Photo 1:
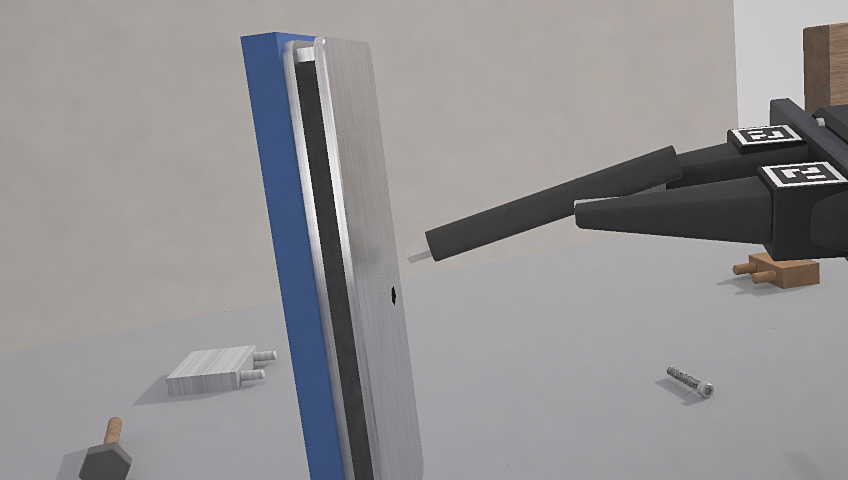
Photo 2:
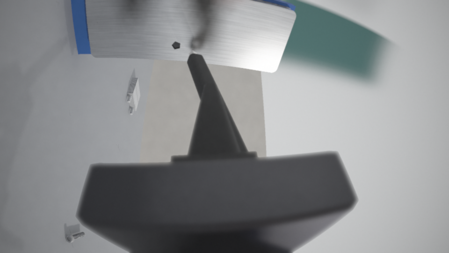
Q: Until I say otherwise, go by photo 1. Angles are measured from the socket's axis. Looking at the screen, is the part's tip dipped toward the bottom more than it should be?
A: Yes

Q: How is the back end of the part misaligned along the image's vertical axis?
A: Tilted up

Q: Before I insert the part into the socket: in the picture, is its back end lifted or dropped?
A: Lifted

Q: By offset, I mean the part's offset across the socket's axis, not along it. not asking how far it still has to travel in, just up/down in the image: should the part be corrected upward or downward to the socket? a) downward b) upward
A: a

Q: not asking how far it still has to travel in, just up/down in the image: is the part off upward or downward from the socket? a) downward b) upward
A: b

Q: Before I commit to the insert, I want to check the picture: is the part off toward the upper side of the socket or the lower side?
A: It's off toward the upper side in the picture.
